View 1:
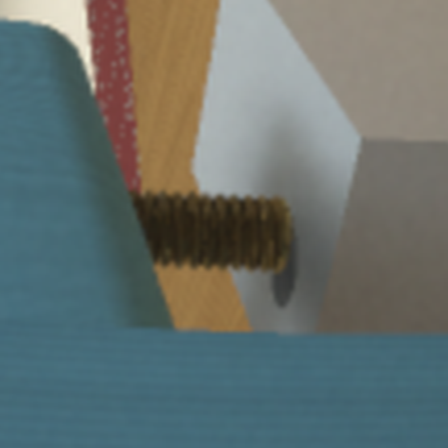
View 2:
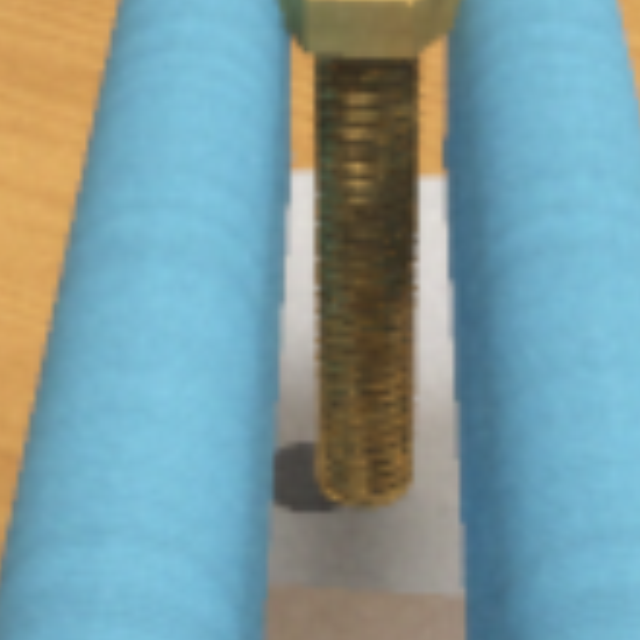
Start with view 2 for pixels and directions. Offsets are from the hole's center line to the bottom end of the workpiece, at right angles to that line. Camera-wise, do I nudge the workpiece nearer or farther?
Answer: farther
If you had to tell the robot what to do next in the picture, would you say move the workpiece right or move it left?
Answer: I'd say move it left.
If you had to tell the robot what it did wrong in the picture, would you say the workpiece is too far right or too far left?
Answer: I'd say it's too far right.
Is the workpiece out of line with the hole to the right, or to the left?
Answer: right
